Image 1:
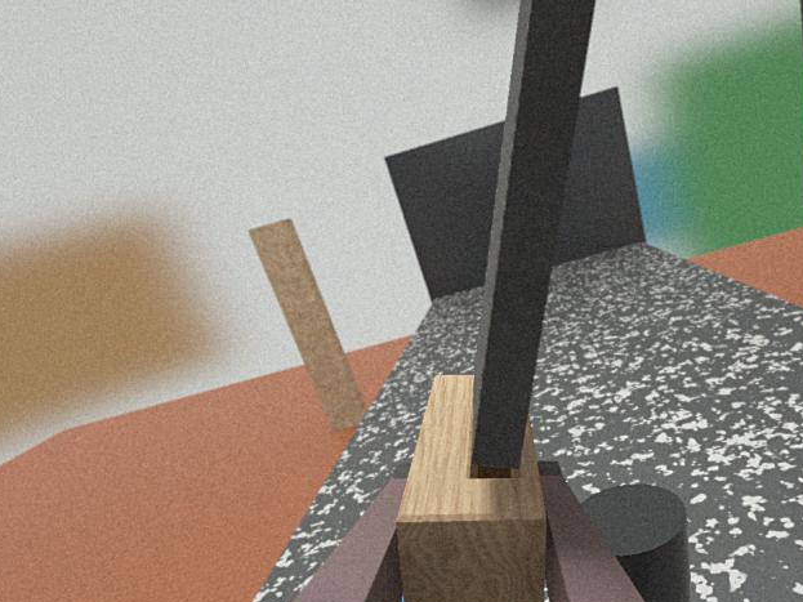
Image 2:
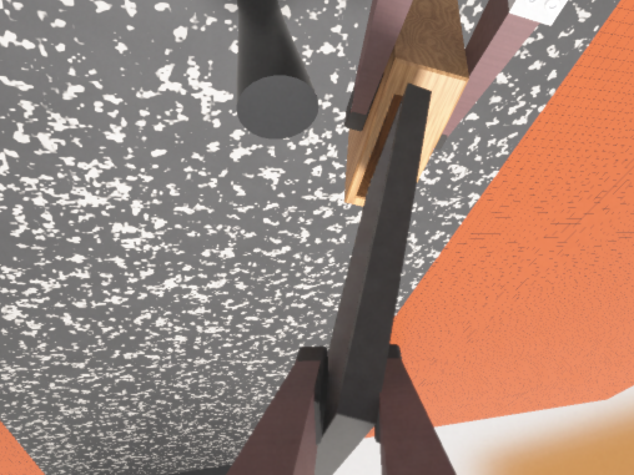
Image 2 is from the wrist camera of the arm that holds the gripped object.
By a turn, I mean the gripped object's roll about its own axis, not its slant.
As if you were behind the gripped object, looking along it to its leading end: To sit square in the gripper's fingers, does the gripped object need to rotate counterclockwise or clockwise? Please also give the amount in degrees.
15 degrees counterclockwise
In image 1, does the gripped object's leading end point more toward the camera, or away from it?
Away
